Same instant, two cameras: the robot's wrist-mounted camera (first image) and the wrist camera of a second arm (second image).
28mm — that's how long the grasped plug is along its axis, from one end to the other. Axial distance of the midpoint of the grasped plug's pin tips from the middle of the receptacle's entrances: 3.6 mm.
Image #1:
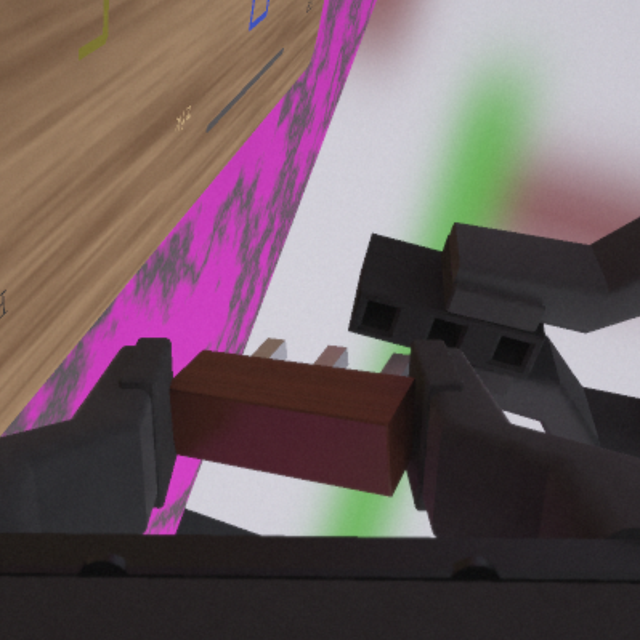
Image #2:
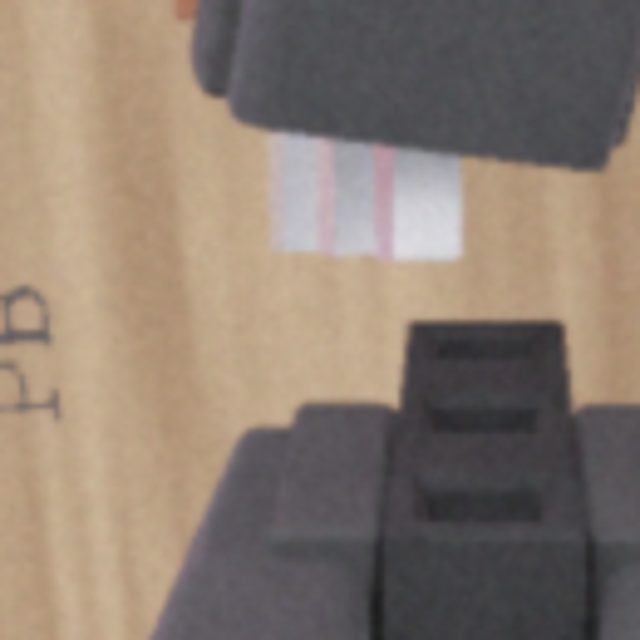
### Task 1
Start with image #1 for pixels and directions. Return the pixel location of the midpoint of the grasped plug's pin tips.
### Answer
[338, 355]
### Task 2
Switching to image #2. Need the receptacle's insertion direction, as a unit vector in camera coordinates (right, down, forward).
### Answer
[0.01, 0.94, 0.34]
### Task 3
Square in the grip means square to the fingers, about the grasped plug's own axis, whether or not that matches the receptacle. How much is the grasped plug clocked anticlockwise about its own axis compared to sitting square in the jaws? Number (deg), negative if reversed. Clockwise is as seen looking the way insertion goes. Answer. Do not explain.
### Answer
6.5
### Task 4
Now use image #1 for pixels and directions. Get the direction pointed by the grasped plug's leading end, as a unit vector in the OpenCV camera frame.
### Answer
[0.41, -0.48, 0.77]
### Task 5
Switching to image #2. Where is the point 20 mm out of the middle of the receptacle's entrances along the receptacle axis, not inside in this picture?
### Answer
[488, 19]
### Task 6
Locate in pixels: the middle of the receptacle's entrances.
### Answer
[485, 411]
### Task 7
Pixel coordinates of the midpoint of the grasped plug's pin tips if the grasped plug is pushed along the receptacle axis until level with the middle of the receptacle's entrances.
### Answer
[357, 313]
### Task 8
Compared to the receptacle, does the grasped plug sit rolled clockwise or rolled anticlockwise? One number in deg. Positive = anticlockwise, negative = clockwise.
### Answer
18.6
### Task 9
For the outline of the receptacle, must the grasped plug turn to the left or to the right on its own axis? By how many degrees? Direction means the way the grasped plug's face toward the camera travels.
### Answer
left, 18.6°
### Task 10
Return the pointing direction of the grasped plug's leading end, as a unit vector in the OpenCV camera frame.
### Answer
[0.01, 0.99, 0.10]
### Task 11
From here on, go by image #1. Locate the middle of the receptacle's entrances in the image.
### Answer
[444, 335]
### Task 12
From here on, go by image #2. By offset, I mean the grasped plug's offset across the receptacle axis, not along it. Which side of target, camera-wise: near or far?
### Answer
Far.
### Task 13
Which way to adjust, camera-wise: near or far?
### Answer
Near.
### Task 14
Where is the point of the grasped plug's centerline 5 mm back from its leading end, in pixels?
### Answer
[355, 165]
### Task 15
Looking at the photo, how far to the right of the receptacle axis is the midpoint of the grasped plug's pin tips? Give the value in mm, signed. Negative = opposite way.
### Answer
-6.9
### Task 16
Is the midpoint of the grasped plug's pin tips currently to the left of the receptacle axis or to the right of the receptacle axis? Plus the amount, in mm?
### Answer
left, 6.9 mm
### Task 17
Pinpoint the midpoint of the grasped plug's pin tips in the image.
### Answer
[357, 253]
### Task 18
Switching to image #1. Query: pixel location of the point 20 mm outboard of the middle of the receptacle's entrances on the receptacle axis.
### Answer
[442, 402]
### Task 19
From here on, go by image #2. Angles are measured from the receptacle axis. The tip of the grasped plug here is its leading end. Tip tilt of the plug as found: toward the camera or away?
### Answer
As found, the tip is tilted 14.3° toward the camera.
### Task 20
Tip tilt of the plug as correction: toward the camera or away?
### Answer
As correction, the tip should be tilted 14.3° away from the camera.
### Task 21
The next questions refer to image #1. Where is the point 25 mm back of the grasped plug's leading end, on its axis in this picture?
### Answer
[280, 431]
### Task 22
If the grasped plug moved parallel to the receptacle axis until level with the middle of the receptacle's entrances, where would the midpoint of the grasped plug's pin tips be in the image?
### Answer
[340, 344]
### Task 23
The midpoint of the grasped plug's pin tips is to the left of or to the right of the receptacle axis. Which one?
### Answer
left
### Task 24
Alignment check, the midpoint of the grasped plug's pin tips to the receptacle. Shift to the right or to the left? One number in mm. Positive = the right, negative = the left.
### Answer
18.1
